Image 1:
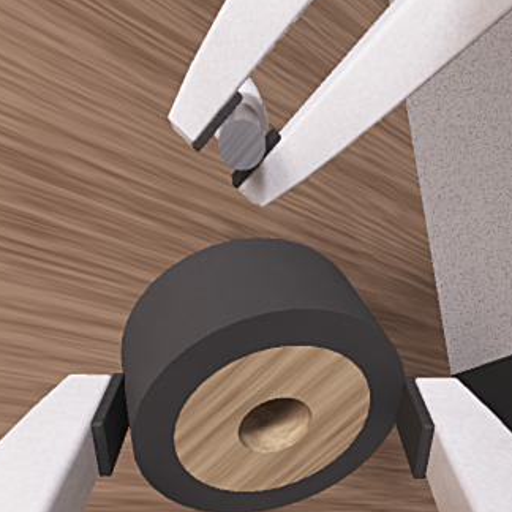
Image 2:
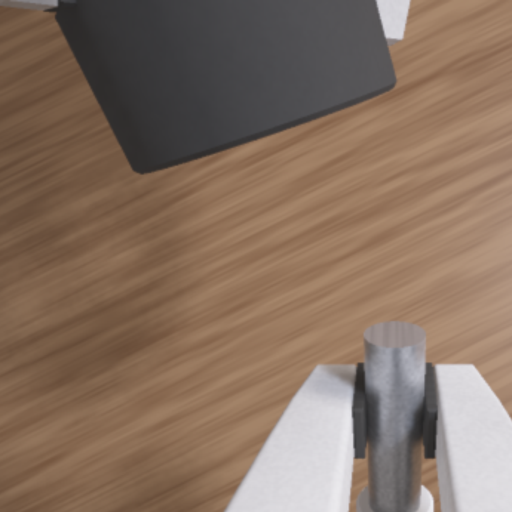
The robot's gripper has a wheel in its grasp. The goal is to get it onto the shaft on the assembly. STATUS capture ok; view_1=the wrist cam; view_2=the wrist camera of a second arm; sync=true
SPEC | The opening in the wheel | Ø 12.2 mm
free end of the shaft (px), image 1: (241, 145)
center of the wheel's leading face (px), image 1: (244, 345)
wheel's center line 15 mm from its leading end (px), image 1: (265, 399)
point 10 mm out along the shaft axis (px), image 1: (242, 154)
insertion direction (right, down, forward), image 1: [-0.06, -0.51, 0.86]
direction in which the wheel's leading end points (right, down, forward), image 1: [-0.27, -0.64, 0.72]
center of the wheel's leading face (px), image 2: (268, 129)
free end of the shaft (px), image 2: (394, 333)
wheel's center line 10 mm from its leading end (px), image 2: (243, 62)
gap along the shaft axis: 26.6 mm
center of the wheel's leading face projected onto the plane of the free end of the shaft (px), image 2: (284, 282)
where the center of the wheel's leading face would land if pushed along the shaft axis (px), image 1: (242, 290)

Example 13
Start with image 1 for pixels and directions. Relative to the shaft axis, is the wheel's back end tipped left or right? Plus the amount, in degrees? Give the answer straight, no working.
12.2 deg right

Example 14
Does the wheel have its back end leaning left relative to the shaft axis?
no

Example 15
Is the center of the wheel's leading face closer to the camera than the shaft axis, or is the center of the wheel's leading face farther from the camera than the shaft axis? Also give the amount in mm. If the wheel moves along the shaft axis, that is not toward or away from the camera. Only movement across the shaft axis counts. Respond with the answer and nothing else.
30.7 mm farther

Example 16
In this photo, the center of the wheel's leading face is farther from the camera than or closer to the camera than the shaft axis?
farther

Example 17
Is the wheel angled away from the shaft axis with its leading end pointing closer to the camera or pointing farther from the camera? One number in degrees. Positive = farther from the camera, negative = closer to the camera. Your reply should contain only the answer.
-11.1

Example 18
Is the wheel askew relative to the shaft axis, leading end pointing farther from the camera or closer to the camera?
closer

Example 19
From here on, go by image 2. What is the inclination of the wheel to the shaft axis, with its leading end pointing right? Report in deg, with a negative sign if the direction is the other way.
16.4

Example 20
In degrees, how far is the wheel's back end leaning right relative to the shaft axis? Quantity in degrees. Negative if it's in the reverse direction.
-16.4
